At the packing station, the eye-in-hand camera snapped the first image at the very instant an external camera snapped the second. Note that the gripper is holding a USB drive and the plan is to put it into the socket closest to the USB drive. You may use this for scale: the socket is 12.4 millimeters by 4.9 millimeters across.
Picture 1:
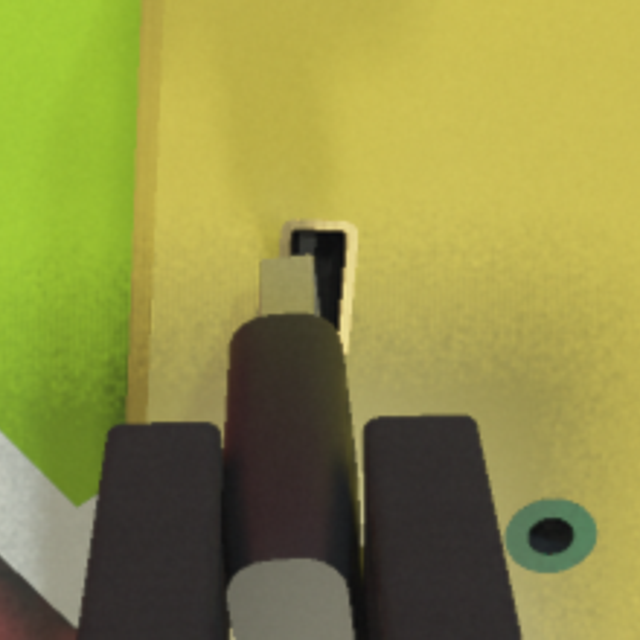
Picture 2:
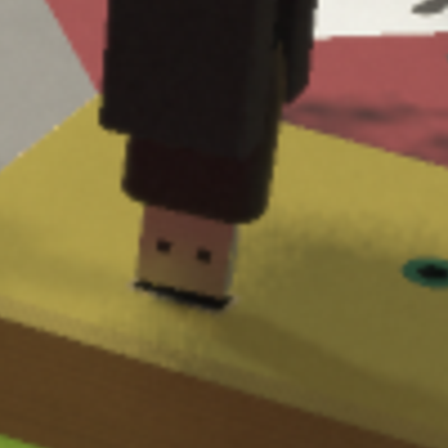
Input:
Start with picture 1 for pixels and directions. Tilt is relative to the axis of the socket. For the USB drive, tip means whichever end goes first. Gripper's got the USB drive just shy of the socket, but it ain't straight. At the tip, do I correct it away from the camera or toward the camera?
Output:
Away
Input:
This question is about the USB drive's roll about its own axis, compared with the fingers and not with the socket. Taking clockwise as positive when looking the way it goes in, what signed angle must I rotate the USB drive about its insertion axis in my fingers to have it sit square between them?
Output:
5.0°
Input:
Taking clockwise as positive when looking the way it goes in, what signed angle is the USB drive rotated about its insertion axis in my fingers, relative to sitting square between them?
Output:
-5.0°
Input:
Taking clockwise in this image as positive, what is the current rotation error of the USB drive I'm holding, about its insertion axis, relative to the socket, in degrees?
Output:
-10.2°
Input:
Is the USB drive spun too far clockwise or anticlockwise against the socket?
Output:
anticlockwise
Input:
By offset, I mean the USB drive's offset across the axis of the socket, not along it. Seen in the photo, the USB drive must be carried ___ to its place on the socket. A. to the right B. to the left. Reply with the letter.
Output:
A
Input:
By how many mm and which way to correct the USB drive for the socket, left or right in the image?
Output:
1.9 mm right
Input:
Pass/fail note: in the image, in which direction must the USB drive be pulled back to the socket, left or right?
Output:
Right
